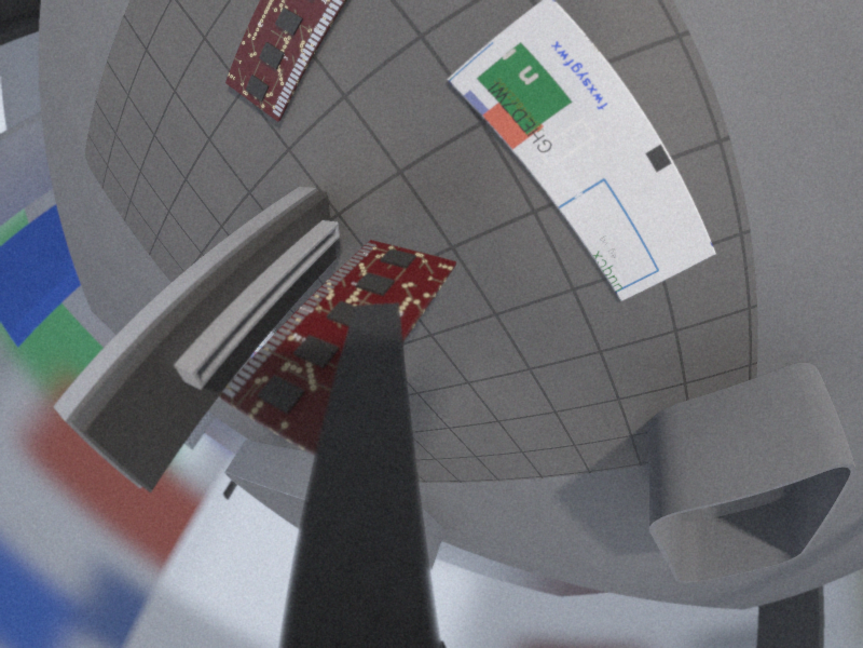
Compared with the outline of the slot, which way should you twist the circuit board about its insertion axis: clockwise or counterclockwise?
Twist it clockwise.

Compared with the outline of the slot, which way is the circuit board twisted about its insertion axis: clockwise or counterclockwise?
It's twisted counterclockwise.

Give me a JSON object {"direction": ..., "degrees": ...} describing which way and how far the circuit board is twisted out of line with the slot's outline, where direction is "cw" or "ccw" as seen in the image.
{"direction": "ccw", "degrees": 2}

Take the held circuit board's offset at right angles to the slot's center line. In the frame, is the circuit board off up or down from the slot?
down

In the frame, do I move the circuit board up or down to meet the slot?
up

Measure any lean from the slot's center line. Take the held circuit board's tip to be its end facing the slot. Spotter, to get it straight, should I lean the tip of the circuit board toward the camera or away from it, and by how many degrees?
Toward the camera, 4°

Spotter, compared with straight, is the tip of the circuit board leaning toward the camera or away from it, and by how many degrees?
Away from the camera, 4°

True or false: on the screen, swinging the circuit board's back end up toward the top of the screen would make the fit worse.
False
